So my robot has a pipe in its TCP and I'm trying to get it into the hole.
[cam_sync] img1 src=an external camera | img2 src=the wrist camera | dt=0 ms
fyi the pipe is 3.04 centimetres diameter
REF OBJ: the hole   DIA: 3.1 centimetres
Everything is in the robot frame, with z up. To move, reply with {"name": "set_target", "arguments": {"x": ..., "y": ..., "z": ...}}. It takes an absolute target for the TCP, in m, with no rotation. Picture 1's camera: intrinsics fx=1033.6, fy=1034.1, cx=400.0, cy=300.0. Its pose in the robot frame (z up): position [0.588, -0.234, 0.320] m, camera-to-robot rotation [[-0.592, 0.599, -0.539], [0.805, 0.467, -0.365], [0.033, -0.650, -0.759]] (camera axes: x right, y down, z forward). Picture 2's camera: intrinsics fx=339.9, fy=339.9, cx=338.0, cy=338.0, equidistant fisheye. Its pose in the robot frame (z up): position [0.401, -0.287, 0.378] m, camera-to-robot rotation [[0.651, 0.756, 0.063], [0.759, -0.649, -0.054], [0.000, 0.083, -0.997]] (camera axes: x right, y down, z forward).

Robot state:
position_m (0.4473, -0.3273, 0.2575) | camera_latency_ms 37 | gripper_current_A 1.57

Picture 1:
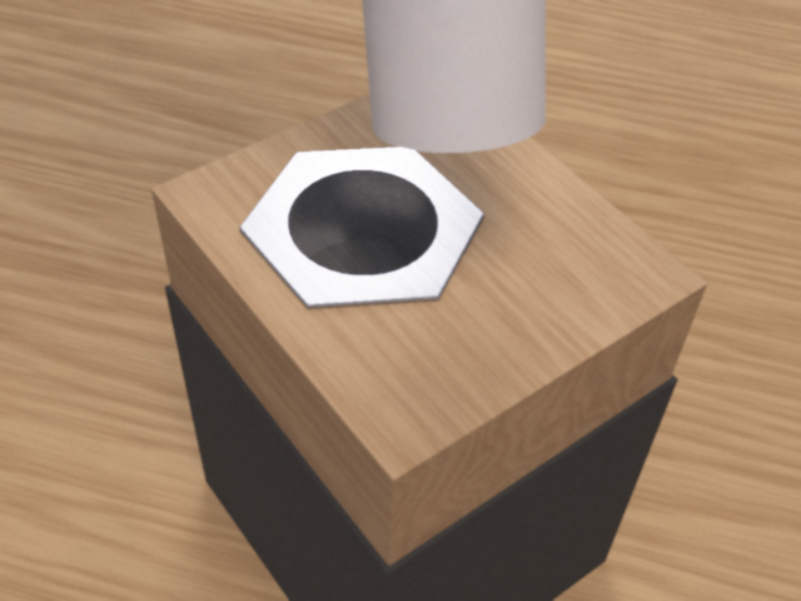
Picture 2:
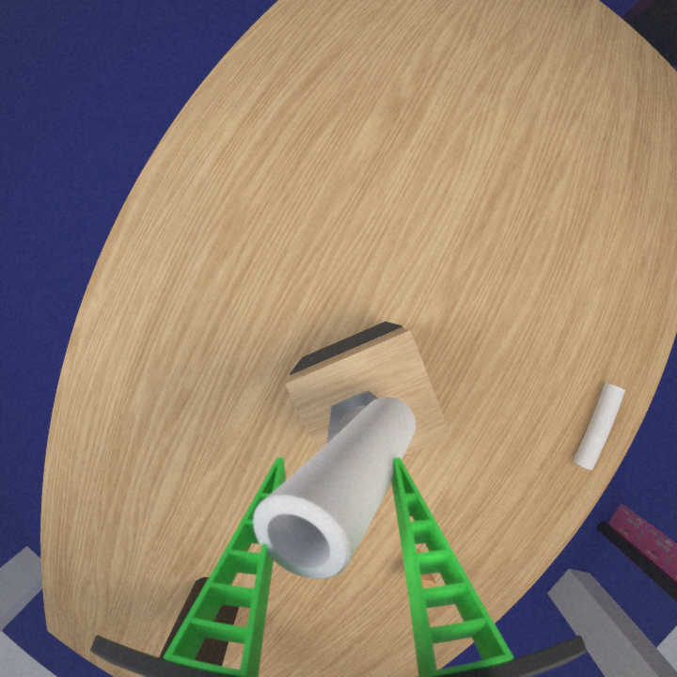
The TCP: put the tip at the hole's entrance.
{"name": "set_target", "arguments": {"x": 0.4508, "y": -0.3455, "z": 0.2246}}
